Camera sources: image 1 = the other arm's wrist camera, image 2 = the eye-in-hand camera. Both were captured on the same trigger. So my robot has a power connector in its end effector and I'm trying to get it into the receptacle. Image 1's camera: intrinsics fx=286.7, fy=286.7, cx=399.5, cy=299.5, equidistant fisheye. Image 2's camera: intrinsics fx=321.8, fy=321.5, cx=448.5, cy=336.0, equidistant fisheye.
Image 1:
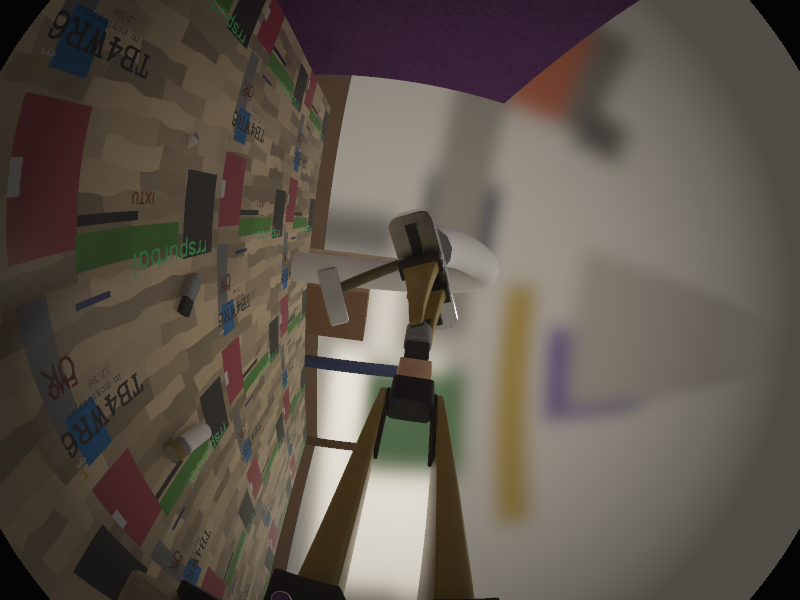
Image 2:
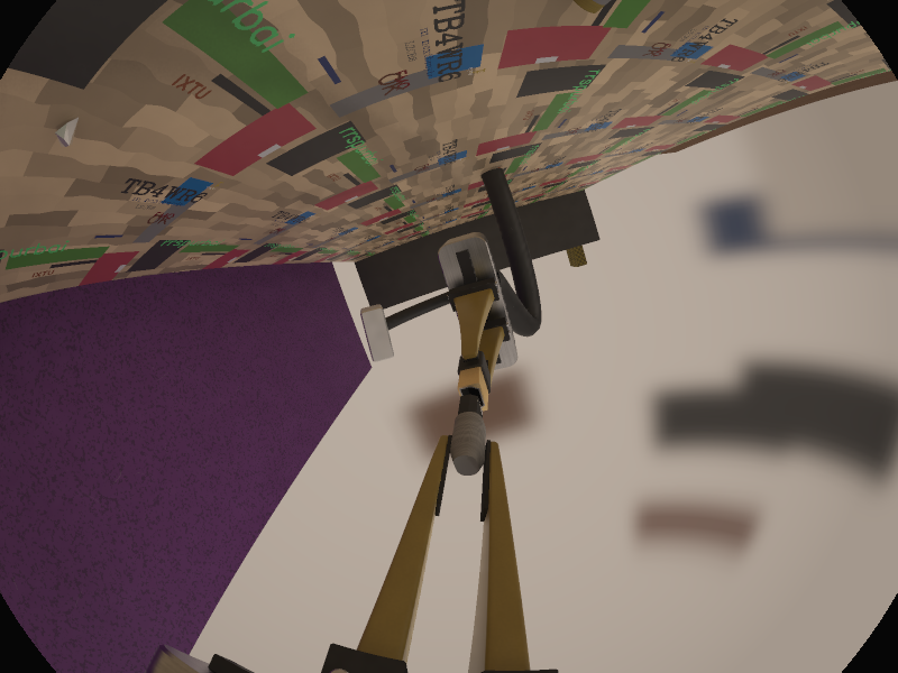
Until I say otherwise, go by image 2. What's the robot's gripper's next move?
It's lined up and straight, so slide it straight in.
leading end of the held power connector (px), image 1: [415, 361]
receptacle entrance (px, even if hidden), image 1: [414, 367]
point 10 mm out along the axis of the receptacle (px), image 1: [415, 357]
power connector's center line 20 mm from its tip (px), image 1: [417, 343]
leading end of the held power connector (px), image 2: [472, 405]
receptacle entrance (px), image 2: [472, 399]
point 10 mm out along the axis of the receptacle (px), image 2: [471, 410]
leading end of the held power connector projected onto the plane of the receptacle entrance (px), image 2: [472, 399]
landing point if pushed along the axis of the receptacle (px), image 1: [414, 367]
